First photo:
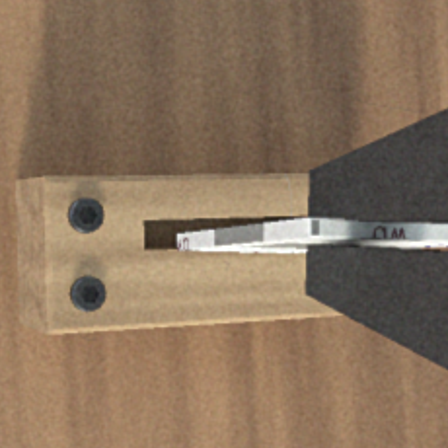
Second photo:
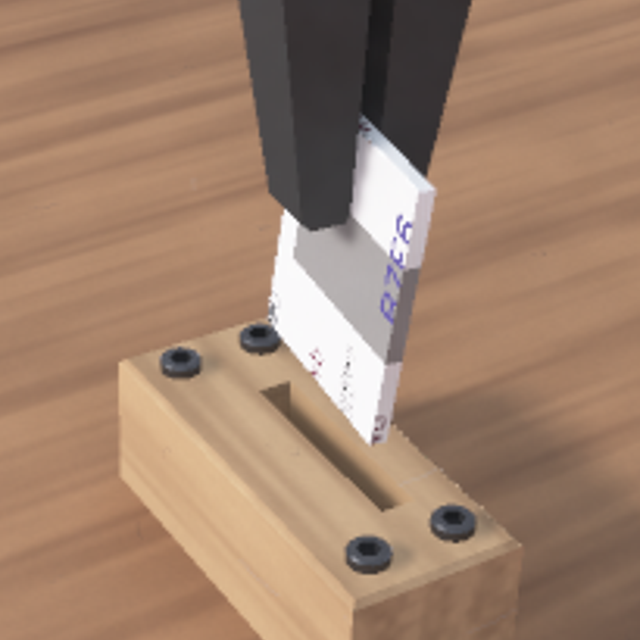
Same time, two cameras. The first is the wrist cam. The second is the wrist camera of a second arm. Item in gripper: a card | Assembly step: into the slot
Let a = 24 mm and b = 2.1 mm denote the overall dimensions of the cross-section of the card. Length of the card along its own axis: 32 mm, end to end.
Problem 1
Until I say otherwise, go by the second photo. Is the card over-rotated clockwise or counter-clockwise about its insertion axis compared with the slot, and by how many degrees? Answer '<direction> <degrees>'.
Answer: clockwise 3

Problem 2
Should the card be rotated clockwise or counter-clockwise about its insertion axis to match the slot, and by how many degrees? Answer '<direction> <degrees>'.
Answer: counter-clockwise 3

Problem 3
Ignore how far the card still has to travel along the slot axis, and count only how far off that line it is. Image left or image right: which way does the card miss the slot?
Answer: Image left

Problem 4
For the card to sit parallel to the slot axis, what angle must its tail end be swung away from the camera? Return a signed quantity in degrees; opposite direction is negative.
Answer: 2

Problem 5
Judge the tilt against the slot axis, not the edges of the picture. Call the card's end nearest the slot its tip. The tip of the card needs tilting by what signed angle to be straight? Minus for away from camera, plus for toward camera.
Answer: +2°
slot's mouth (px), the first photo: (229, 232)
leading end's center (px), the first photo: (255, 244)
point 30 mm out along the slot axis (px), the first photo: (333, 236)
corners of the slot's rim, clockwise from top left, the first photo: (143, 220), (309, 215), (310, 244), (144, 250)
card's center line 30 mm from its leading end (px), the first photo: (390, 232)
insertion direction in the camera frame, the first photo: [-0.35, -0.03, 0.94]
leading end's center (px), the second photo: (324, 379)
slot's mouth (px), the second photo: (334, 443)
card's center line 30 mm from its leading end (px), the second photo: (365, 146)
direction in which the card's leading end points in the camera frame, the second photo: [-0.15, 0.83, 0.54]
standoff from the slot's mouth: 9.1 mm
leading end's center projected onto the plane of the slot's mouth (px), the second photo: (321, 446)
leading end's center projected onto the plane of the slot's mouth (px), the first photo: (228, 242)
